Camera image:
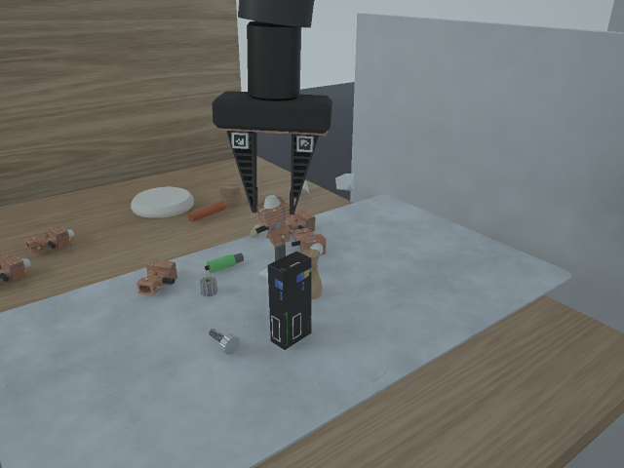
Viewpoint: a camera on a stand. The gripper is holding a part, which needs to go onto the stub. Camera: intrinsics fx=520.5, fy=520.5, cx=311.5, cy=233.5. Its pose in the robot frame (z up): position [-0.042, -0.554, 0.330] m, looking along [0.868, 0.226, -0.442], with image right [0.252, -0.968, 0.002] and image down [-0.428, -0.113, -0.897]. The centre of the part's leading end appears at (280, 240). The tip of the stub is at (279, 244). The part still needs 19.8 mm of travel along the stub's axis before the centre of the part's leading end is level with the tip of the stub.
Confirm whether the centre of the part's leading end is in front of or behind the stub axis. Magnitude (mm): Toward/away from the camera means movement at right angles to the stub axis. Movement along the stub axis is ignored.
Can't tell exactly from this view: probably between 36 mm in front and 24 mm in front. A closer look or another angle would help.

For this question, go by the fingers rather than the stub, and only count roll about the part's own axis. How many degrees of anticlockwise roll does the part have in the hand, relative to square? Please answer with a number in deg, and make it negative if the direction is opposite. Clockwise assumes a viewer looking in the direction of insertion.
31

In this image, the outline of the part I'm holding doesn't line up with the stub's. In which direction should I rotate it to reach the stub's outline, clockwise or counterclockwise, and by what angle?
Counterclockwise, 24°.

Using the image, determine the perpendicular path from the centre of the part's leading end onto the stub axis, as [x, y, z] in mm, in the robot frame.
[27.4, 9.3, 0.0]

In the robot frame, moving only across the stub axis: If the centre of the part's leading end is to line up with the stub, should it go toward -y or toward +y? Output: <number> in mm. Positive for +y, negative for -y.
9

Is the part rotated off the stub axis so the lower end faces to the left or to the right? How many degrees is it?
9° right

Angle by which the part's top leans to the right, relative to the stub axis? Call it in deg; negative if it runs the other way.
-9

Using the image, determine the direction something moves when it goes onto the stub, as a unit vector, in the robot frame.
[0.00, 0.00, -1.00]

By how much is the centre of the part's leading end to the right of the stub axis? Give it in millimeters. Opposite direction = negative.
0
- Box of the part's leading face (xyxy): [269, 234, 290, 247]
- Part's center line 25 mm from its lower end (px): (276, 222)
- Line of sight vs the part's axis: 56°
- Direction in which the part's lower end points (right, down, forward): [0.14, 0.82, 0.56]
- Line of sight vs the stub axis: 63°
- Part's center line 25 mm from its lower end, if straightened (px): (279, 220)
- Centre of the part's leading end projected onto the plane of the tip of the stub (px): (280, 256)
